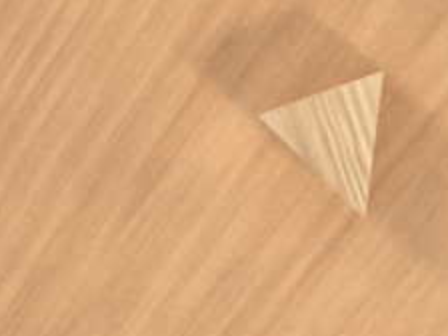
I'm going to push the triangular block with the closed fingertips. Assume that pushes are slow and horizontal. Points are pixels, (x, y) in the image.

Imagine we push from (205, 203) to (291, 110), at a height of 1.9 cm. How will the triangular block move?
It slides, and turns clockwise by about 35° (seen from above).
